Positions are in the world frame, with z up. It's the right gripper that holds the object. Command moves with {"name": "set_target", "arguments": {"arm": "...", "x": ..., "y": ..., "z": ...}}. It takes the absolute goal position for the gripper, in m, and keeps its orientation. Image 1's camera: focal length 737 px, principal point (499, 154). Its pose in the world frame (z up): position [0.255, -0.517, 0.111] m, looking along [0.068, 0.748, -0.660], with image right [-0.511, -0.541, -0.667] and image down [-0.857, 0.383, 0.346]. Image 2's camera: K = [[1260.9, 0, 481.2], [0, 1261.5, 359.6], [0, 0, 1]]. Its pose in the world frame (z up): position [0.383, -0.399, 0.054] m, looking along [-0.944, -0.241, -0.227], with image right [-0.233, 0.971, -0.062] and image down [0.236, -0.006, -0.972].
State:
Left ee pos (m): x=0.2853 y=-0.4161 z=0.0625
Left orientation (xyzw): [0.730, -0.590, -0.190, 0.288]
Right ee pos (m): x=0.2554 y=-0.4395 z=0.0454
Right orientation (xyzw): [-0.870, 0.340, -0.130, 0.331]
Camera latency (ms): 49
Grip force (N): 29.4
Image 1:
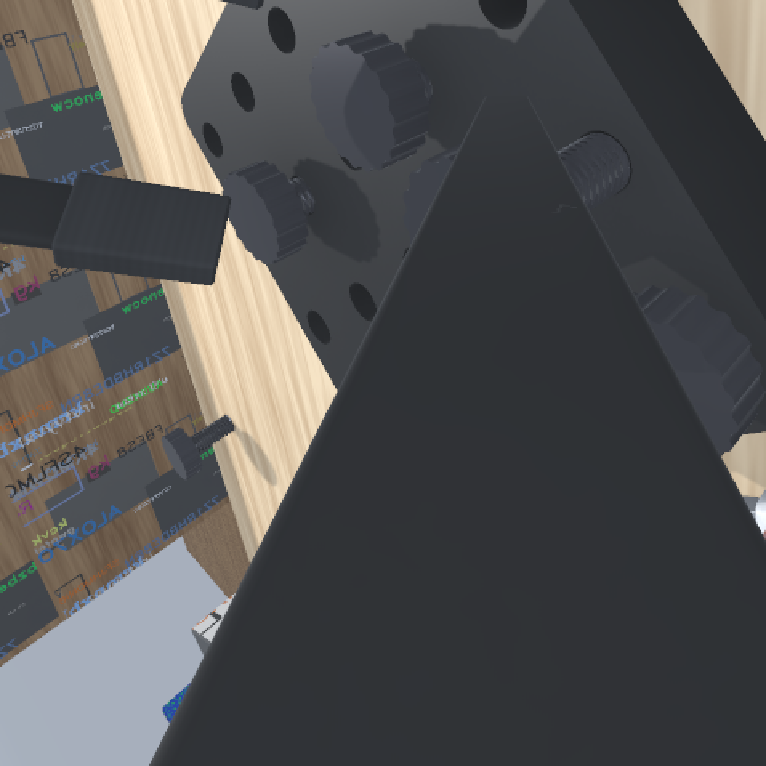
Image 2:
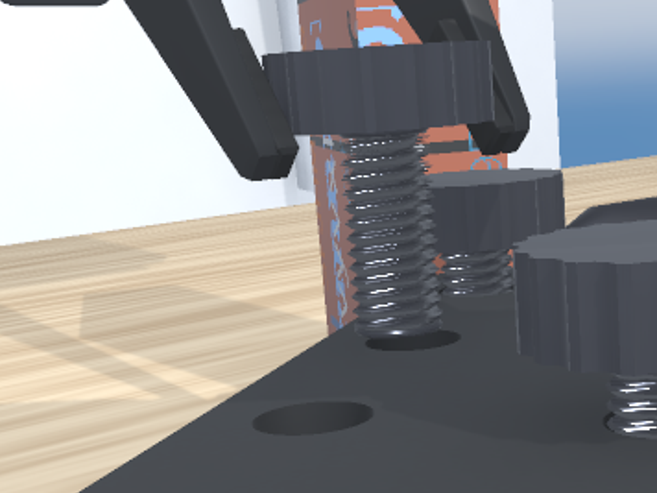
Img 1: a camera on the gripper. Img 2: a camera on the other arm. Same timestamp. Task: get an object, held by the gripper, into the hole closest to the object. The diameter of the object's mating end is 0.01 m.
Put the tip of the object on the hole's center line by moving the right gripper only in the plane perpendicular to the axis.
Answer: {"name": "set_target", "arguments": {"arm": "right", "x": 0.2554, "y": -0.4380, "z": 0.0454}}
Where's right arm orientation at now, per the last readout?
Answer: [-0.870, 0.340, -0.130, 0.331]
